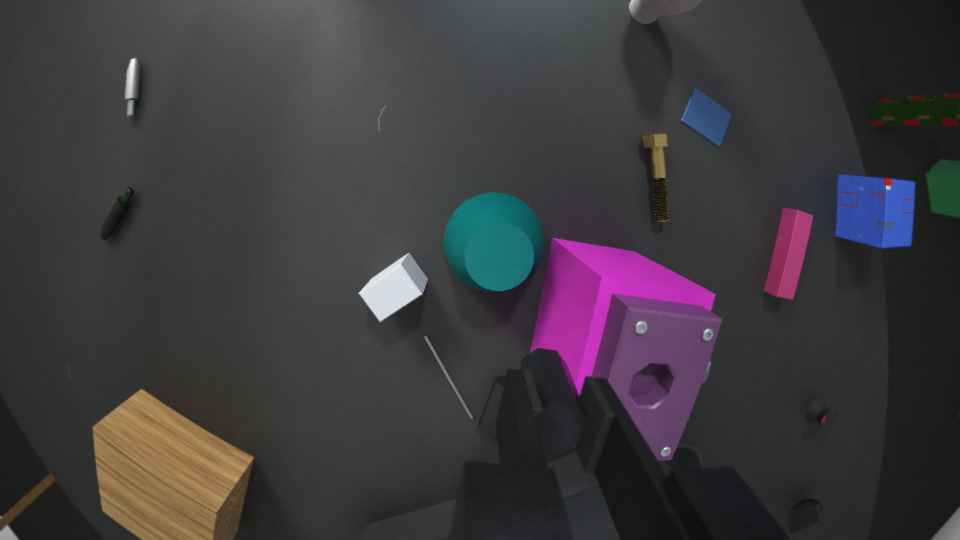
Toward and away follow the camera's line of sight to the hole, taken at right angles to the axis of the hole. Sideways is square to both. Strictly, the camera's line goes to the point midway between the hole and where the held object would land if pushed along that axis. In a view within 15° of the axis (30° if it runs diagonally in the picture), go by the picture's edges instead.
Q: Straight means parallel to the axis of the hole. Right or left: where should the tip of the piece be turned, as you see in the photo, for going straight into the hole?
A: left
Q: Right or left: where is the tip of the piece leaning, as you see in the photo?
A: right
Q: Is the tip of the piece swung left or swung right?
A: It's swung right.
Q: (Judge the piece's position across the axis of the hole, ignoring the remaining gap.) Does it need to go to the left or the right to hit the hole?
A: right
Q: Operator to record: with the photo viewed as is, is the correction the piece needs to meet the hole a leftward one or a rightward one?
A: Rightward
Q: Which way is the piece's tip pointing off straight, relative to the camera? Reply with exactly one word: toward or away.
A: away
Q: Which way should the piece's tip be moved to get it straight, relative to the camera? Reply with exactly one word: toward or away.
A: toward
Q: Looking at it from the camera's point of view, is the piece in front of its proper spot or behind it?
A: front
